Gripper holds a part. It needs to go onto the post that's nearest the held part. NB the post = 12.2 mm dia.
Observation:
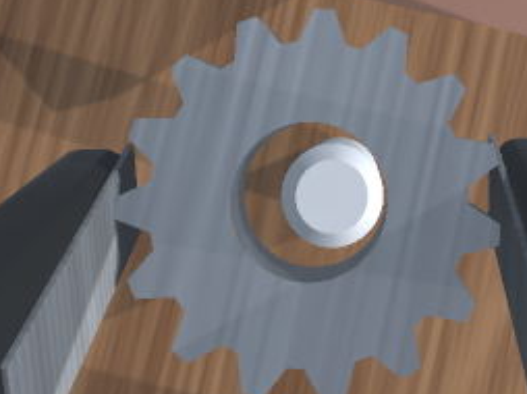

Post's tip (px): (331, 196)
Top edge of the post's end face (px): (332, 159)
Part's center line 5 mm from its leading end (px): (312, 197)
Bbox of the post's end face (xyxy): [295, 159, 367, 233]
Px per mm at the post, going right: 8.5
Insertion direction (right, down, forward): [-0.03, 0.15, 0.99]
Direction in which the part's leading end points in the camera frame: [-0.01, 0.15, 0.99]
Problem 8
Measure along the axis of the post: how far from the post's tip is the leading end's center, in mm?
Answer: Can't tell exactly from nearly end-on: roughly 18 to 31 mm. A side view would settle it.
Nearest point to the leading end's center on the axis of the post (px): (326, 212)
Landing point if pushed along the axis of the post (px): (322, 180)
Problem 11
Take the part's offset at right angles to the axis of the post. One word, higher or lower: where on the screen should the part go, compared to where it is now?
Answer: lower
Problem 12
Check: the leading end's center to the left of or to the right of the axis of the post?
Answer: Left
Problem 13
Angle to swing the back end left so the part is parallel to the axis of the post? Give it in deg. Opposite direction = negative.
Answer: -0.9
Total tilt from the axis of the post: 0.9°
